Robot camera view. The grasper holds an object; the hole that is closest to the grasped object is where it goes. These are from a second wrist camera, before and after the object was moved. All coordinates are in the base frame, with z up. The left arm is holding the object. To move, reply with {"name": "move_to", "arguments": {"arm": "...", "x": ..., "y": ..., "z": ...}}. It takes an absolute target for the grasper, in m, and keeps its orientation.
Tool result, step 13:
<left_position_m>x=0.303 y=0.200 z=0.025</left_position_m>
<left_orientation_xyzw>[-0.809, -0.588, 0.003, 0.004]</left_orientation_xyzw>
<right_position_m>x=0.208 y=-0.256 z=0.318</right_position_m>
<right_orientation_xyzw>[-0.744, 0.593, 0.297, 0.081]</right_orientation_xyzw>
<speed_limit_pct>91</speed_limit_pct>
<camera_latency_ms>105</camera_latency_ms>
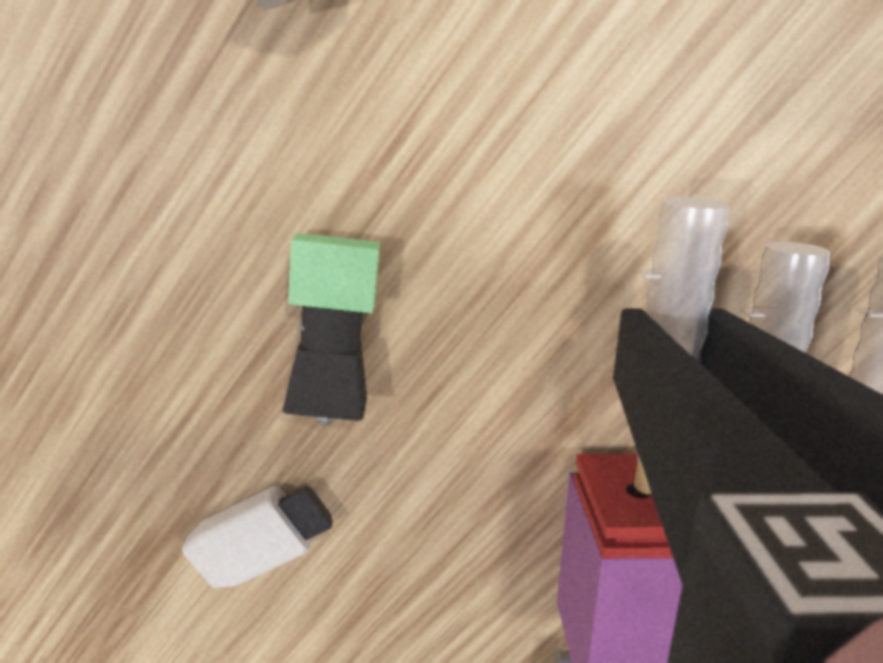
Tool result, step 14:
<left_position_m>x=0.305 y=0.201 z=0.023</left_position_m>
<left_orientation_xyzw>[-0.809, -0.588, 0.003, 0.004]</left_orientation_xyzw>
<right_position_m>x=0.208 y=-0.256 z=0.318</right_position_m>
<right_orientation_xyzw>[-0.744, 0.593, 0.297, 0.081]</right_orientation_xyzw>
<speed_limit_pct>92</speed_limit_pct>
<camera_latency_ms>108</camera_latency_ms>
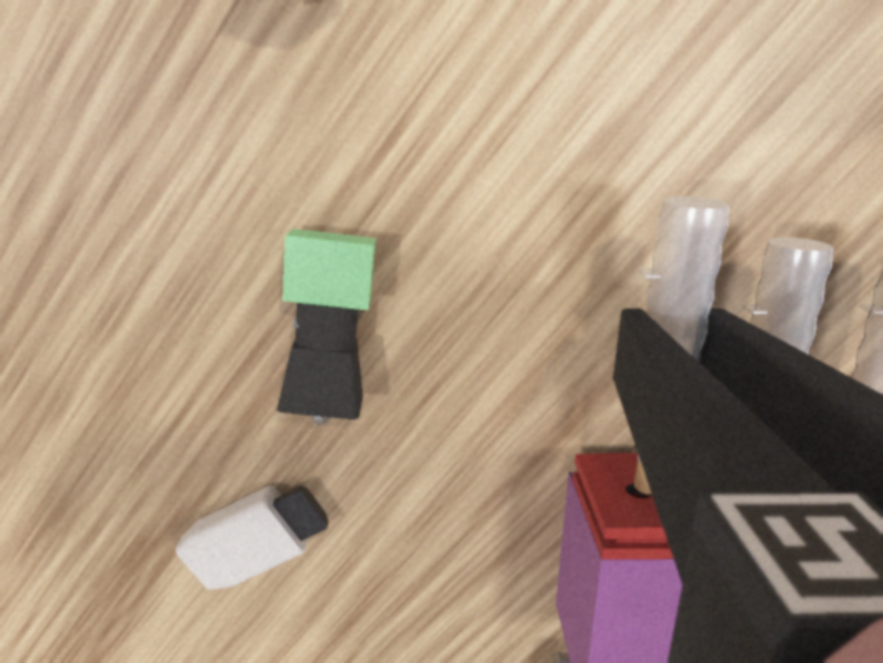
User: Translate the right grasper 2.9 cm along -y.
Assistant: {"name": "move_to", "arguments": {"arm": "right", "x": 0.208, "y": -0.285, "z": 0.318}}
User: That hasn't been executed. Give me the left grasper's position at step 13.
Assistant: x=0.303 y=0.200 z=0.025
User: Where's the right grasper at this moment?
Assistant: x=0.208 y=-0.256 z=0.318
